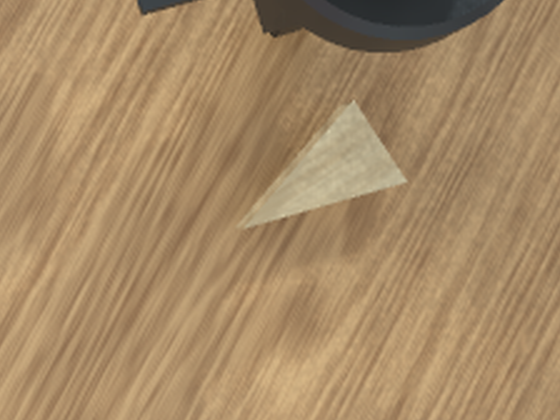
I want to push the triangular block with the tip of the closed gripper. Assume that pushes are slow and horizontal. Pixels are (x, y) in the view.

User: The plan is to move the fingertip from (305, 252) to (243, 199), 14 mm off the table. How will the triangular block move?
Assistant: It slides, and turns clockwise by about 30° (seen from above).
